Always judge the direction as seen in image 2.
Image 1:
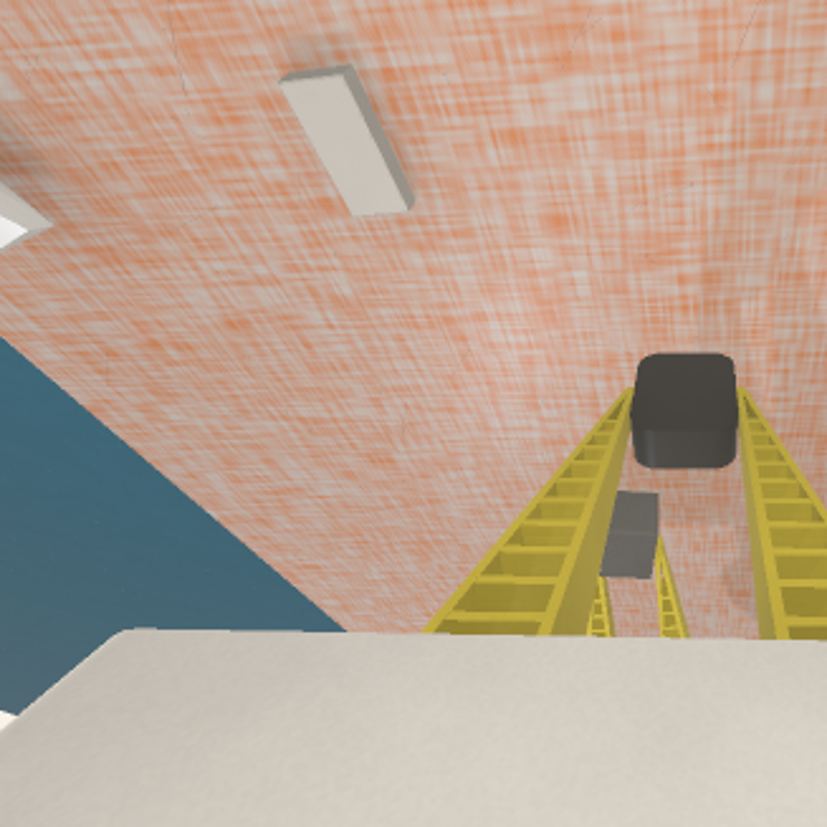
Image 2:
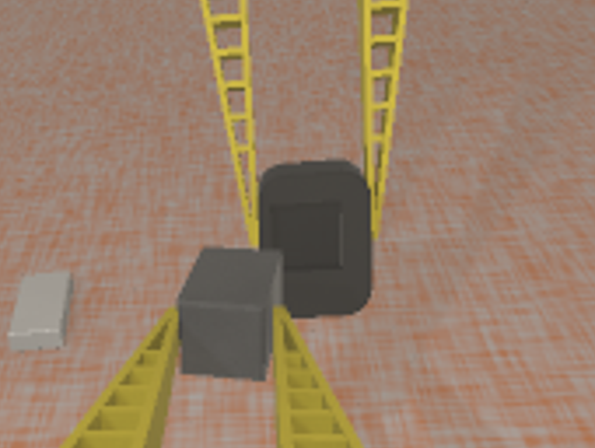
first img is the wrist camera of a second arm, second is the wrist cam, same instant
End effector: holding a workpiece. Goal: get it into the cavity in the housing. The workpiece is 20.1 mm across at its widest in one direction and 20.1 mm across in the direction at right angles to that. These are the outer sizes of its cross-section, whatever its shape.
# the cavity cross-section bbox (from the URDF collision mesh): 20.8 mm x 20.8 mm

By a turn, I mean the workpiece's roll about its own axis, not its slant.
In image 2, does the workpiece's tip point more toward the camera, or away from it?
away
